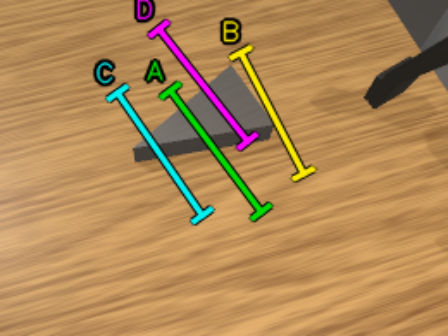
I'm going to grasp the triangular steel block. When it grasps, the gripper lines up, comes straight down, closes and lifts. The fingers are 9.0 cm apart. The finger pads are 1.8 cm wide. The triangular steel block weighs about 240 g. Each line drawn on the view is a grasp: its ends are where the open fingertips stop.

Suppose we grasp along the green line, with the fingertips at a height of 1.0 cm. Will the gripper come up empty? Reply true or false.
false
